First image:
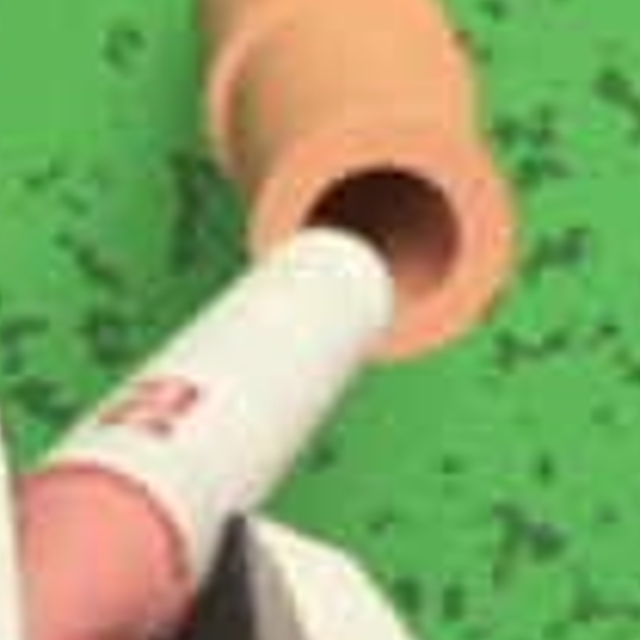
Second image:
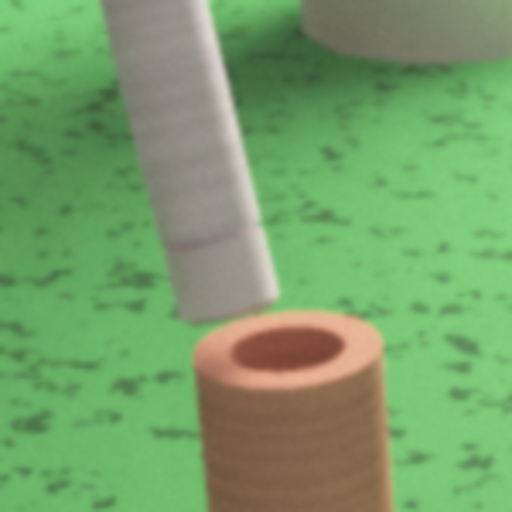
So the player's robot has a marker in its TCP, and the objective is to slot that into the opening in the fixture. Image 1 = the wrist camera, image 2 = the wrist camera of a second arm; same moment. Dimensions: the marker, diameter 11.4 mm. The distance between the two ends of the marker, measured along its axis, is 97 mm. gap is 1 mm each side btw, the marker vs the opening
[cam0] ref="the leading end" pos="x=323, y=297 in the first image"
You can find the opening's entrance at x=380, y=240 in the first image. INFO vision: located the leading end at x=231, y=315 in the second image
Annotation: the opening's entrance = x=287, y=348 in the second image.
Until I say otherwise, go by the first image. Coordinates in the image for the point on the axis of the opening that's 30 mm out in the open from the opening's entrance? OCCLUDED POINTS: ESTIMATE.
x=427, y=387

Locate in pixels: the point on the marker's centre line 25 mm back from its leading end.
x=264, y=363

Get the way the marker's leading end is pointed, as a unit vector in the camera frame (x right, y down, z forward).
[0.29, -0.18, 0.94]

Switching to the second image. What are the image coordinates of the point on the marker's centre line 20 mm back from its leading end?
x=187, y=142

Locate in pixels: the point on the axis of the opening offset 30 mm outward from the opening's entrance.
x=266, y=96

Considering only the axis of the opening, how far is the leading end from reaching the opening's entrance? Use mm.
4.9 mm

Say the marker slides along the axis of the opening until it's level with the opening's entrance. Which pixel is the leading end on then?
x=235, y=355

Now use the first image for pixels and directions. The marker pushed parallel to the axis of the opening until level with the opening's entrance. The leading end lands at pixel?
x=318, y=276

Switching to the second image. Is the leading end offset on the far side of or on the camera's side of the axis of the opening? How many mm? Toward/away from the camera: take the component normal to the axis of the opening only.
0.6 mm to the camera's side

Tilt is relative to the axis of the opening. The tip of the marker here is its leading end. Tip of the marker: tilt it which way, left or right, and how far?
9° to the left

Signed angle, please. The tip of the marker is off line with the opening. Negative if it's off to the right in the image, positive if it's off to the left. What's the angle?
-9°

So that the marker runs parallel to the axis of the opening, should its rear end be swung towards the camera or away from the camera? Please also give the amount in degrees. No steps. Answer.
16° towards

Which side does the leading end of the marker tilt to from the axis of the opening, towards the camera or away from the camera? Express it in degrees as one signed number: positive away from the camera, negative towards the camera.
-16
